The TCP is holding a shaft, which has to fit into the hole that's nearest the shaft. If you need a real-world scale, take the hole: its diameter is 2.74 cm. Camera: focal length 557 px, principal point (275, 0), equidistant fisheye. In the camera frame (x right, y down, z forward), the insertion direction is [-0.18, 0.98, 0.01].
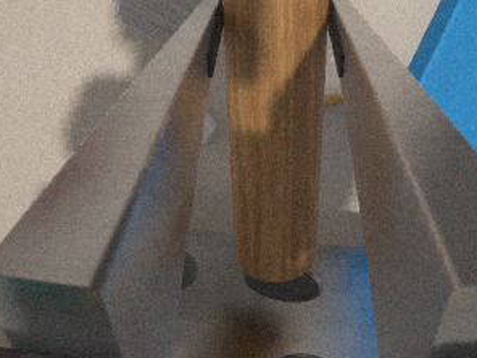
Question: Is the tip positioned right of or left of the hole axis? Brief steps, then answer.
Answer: Tip at (275, 256), hole at (283, 280)
Gap along the axis ≈ 13.3 mm
Pushed straight in, it lands at (268, 288)
Its miss has a component of 12.5 px left
Scale that way ≈ 2.85 px/mm
Offset = 12.5 / 2.85 = 4.4 mm
=> Left

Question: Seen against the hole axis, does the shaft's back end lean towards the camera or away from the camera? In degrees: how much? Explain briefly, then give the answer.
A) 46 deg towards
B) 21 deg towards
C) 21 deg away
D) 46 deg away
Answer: If it were straight, the shaft would be seen about 64° from end-on
It's seen about 43° from end-on
Its back end leans 64 - 43 = 21° towards the camera, so its tip points away from the camera
=> B

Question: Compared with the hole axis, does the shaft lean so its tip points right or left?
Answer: Right

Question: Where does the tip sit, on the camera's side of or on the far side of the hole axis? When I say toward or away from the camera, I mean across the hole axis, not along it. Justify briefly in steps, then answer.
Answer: Tip at (275, 256), hole at (283, 280)
Gap along the axis ≈ 13.3 mm
Pushed straight in, it lands at (268, 288)
Its miss has a component of 10.9 px towards the camera
Scale that way ≈ 1.34 px/mm
Offset = 10.9 / 1.34 = 8.1 mm
=> Camera's side

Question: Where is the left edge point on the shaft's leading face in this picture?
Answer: (242, 252)

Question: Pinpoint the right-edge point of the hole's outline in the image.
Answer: (320, 287)

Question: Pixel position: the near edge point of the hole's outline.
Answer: (279, 299)

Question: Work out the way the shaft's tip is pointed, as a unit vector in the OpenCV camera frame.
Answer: [0.00, 0.93, 0.36]

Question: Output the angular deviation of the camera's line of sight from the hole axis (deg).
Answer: 61 deg

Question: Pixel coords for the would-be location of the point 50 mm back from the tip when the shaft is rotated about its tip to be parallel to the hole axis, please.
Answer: (303, 116)

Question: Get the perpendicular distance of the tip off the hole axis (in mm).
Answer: 9.2 mm
